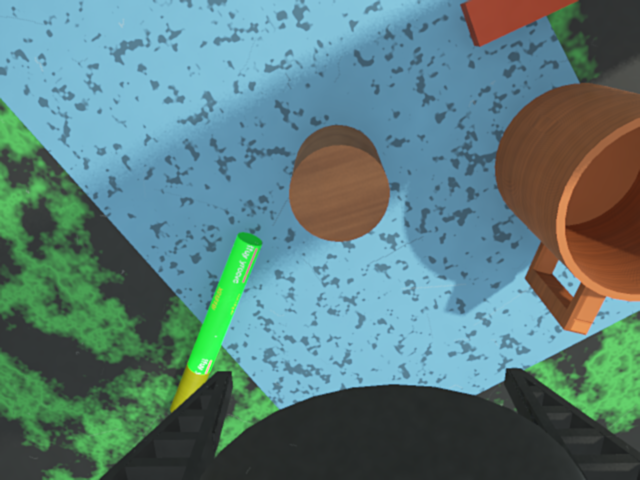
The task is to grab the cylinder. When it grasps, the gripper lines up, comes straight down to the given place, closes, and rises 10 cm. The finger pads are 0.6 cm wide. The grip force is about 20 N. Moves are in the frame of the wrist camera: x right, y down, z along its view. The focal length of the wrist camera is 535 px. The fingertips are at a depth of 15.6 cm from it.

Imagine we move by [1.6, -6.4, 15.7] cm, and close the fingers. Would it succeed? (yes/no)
no

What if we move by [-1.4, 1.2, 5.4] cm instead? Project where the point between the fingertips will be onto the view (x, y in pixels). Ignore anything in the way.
[318, 373]

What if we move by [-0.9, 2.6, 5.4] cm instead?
[332, 407]

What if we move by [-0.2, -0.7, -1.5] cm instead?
[367, 365]

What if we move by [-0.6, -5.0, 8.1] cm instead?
[337, 217]

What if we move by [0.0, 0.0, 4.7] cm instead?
[356, 345]

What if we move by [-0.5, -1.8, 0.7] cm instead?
[348, 312]

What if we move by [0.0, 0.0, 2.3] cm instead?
[361, 359]

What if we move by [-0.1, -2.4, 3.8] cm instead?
[355, 284]
